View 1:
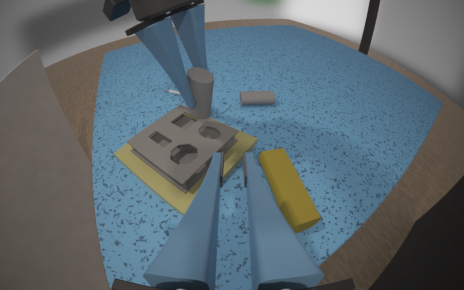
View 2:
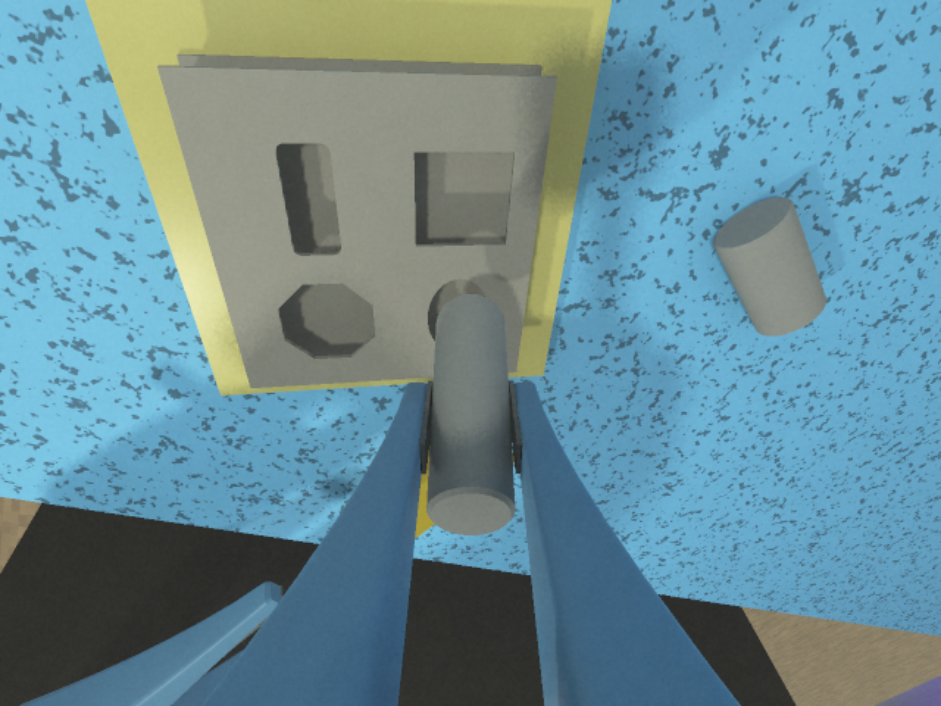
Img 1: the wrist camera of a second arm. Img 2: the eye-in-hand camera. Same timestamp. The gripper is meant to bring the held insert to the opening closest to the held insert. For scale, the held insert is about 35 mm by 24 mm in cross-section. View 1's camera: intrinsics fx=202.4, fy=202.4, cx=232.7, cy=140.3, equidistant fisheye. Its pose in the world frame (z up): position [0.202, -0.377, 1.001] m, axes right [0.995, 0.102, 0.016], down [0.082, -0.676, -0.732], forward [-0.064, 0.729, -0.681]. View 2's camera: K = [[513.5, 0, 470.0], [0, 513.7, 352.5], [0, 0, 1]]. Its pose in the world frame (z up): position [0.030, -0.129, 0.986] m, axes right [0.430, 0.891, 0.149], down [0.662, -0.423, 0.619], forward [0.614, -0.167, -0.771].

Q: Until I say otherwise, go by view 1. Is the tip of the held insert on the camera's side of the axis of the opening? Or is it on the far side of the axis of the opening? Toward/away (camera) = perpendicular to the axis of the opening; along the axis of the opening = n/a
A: far side
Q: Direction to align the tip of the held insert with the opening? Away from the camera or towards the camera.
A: towards
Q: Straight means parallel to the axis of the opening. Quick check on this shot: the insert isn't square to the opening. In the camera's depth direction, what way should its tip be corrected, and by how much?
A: Toward the camera, 16°
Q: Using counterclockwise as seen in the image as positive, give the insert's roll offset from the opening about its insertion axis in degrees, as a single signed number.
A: 4
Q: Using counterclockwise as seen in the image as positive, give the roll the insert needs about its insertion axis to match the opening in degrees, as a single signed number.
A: -4
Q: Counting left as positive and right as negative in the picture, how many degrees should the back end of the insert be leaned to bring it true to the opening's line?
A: 5°
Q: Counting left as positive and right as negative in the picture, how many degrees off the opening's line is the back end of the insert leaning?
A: -5°
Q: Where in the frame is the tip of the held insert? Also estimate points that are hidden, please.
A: (199, 111)
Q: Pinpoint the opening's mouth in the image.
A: (209, 132)
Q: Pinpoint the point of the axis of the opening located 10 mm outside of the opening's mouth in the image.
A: (208, 126)
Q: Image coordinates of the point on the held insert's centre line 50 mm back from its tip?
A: (199, 84)
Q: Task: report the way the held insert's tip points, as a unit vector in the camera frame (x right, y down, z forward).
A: [-0.15, 0.53, 0.84]
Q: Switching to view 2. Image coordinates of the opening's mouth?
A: (458, 317)
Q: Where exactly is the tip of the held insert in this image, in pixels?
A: (470, 326)
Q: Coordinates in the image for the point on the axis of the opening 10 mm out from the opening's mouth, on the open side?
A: (461, 331)
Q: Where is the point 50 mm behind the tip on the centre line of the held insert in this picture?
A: (470, 458)
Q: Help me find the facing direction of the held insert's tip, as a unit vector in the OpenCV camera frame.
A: [0.00, -0.80, 0.60]
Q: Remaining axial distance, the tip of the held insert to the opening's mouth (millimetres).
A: 29.1 mm
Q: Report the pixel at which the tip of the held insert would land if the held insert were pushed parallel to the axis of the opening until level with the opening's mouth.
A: (459, 283)
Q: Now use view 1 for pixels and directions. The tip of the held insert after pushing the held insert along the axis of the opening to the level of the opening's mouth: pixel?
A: (200, 128)
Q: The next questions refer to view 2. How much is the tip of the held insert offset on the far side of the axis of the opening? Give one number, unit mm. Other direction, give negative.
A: -15.8
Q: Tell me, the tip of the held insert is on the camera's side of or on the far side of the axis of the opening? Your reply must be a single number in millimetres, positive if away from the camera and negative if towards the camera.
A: -15.8
